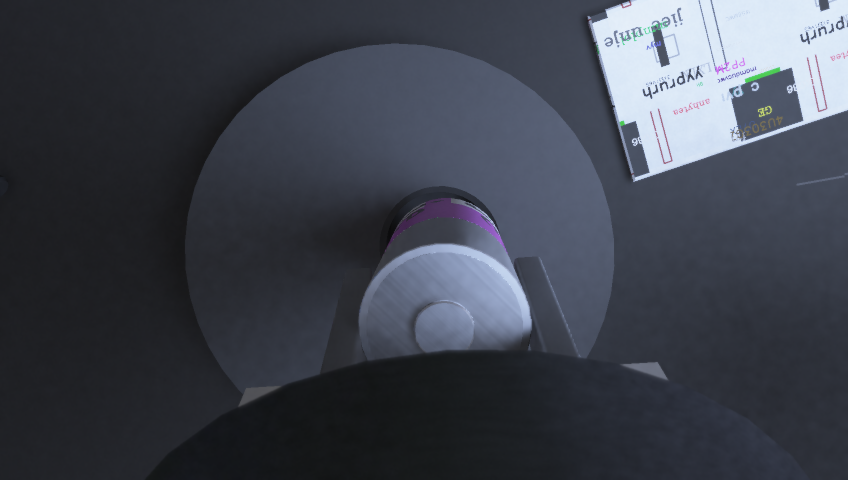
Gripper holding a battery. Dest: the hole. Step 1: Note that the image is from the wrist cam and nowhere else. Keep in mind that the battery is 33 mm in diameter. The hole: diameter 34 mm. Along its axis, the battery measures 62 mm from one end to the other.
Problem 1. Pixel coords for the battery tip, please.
(446, 253)

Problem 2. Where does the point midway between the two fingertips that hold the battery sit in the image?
(443, 278)

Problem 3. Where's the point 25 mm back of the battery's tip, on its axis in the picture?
(445, 276)

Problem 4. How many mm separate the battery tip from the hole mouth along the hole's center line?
Hard to tell from nearly end-on: about 2 to 21 mm. A look from the side would help.

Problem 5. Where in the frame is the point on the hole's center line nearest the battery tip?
(440, 254)

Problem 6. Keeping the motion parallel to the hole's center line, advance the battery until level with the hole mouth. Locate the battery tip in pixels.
(445, 246)

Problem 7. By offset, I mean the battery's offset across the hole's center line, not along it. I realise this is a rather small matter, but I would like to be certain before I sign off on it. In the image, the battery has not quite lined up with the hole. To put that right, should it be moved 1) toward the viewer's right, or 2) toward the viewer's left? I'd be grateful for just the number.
2

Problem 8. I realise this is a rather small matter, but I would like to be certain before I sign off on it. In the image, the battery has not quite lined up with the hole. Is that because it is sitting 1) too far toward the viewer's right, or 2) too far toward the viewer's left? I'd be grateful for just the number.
1

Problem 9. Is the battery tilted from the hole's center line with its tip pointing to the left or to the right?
right

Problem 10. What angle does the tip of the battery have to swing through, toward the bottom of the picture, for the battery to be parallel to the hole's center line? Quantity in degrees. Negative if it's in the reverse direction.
1
